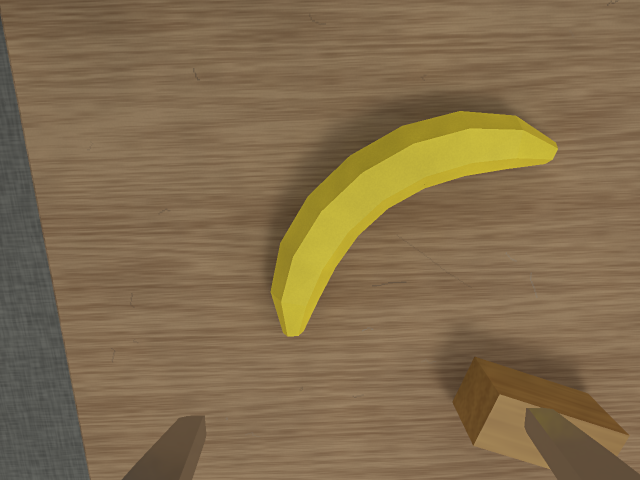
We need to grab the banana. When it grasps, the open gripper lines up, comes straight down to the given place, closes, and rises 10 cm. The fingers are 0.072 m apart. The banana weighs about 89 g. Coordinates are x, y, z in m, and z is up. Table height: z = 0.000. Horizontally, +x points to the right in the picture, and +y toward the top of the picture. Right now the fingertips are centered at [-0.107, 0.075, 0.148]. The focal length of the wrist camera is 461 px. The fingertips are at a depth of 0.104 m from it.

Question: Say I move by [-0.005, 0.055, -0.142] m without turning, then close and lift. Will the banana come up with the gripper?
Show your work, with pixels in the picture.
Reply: Open fingertips: [254, 140] and [401, 137]
Their height above the table: 0.006 m
Way in: a finger hits the banana at [410, 145].
Answer: No.
